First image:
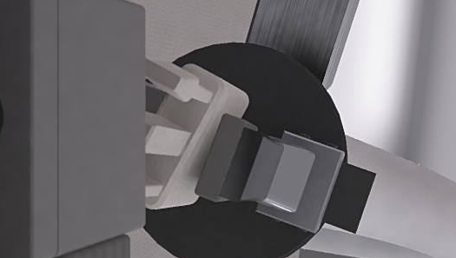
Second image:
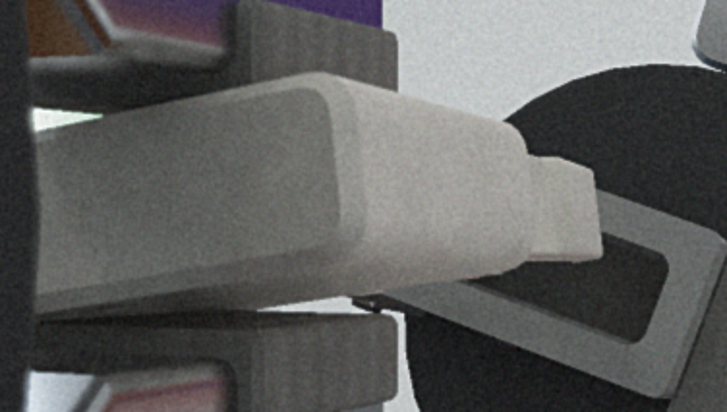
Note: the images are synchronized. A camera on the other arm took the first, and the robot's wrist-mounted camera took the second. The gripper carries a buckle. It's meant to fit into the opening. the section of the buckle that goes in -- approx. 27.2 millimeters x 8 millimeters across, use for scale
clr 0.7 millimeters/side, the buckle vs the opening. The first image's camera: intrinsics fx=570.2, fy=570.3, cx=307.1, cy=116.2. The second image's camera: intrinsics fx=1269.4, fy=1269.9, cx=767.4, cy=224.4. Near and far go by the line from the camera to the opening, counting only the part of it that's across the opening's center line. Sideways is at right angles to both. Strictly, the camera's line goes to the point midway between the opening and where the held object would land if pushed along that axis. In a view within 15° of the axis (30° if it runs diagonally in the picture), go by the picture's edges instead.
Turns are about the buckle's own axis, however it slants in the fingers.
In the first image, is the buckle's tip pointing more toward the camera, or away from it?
toward
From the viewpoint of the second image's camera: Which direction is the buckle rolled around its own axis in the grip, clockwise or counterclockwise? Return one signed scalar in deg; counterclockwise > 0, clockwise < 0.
9
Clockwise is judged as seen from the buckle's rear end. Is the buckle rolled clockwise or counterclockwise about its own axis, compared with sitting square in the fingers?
counterclockwise
